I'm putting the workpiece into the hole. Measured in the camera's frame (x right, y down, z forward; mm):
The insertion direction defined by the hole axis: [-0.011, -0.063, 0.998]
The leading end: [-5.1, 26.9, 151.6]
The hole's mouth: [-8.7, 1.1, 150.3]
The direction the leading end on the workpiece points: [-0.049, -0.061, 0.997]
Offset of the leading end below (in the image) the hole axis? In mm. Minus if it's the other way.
25.8
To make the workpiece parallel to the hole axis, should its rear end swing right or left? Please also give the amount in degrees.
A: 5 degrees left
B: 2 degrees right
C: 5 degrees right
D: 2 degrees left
D
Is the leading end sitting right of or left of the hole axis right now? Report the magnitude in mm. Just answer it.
Right, 3.6 mm
